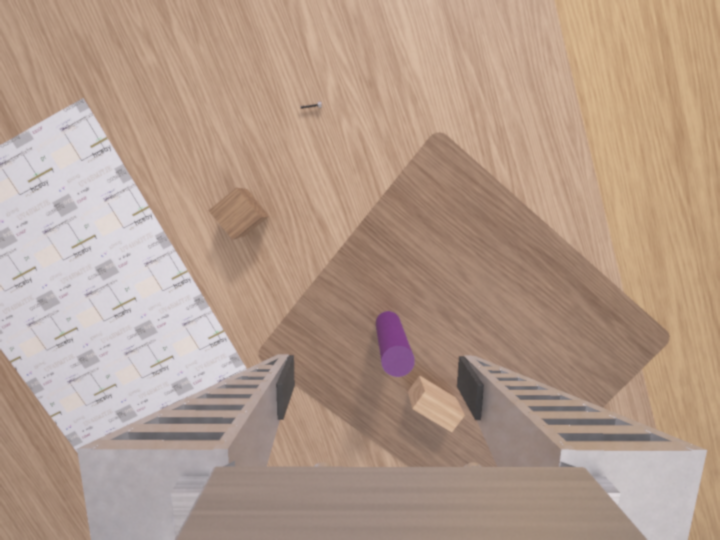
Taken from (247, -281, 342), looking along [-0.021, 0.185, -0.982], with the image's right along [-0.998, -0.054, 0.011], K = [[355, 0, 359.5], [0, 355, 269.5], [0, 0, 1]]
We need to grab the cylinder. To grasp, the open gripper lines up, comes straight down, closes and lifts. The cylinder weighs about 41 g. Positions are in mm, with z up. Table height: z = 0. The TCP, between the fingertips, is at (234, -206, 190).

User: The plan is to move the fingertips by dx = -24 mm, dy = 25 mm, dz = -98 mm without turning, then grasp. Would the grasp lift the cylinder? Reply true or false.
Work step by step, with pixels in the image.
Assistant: Open fingertips: (348, 341) and (448, 342)
Their height above the table: 92 mm
Way in: clear.
Between the pads: nothing. They close 4 mm short of it.
Answer: false

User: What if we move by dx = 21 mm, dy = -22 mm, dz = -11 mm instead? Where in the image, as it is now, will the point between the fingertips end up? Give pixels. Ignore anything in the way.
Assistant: (333, 316)

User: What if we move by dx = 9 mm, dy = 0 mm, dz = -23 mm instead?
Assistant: (356, 349)

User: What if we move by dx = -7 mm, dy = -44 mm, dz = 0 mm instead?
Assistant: (399, 277)

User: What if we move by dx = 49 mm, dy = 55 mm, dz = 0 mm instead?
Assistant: (268, 472)
